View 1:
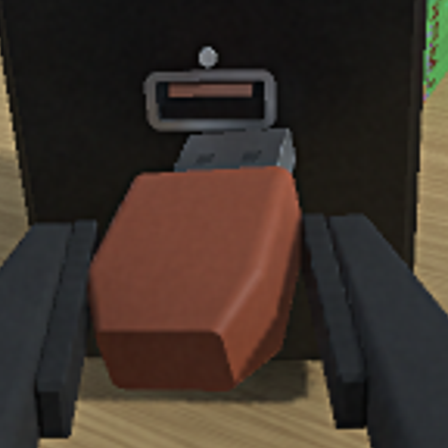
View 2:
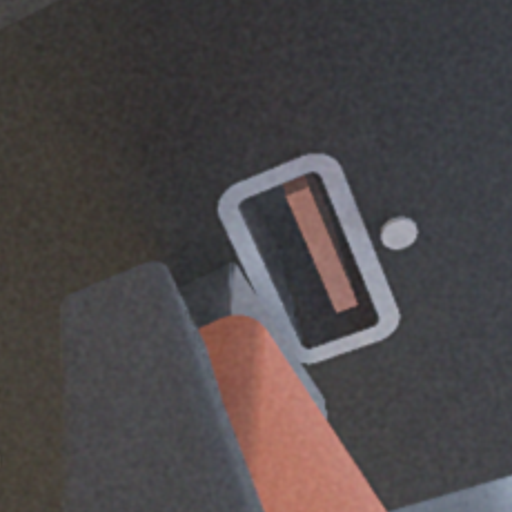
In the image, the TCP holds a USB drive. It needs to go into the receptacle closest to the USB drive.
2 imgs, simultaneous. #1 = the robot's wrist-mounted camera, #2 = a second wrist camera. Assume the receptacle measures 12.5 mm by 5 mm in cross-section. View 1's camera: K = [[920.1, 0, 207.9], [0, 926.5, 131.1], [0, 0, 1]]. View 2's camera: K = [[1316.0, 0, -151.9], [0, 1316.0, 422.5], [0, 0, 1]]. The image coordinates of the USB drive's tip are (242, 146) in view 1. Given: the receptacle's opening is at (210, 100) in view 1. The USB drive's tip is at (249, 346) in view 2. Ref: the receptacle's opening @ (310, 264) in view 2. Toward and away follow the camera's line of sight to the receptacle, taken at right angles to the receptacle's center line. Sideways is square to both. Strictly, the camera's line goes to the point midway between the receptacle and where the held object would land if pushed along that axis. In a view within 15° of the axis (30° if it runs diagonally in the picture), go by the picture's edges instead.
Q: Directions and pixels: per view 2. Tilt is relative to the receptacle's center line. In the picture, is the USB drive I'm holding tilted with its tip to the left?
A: No
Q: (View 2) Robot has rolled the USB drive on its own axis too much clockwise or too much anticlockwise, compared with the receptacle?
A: anticlockwise
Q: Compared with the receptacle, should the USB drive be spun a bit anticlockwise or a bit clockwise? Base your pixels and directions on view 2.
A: clockwise
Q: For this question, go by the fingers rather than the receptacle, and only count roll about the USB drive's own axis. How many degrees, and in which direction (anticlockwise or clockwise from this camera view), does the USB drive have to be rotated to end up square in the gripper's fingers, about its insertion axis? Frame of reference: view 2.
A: 11.6°, clockwise
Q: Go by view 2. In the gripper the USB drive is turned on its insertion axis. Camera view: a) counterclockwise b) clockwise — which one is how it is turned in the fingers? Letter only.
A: a
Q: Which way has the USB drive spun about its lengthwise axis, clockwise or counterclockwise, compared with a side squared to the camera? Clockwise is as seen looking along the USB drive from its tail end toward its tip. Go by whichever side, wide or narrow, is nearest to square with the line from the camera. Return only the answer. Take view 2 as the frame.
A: counterclockwise
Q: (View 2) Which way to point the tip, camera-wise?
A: Toward the camera.
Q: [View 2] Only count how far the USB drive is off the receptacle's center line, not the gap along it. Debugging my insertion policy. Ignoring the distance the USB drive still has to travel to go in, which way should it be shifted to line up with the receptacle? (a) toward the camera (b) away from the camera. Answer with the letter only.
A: a
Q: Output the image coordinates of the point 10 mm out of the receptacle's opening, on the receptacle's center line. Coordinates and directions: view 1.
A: (202, 140)
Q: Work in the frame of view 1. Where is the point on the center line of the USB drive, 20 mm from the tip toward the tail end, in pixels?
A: (202, 257)
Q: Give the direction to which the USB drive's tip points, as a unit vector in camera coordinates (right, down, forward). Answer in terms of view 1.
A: [0.23, -0.52, 0.82]
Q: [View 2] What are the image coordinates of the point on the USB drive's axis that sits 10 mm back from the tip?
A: (243, 434)
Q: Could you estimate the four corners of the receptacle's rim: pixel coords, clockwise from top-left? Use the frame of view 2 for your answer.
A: (235, 201), (318, 168), (382, 323), (303, 351)
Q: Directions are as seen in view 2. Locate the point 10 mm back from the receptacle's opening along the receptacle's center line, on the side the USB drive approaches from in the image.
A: (337, 361)
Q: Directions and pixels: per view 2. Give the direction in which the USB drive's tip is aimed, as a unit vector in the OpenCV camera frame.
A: [0.27, -0.56, 0.78]
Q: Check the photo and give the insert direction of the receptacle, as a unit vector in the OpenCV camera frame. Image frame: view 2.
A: [0.11, -0.64, 0.76]
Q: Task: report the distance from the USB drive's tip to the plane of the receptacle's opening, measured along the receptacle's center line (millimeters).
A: 1
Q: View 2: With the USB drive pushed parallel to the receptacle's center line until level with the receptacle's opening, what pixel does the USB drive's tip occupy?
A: (247, 335)
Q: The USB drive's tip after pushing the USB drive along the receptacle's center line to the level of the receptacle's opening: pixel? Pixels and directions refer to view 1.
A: (242, 142)
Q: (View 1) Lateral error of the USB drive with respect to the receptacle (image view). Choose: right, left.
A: Right
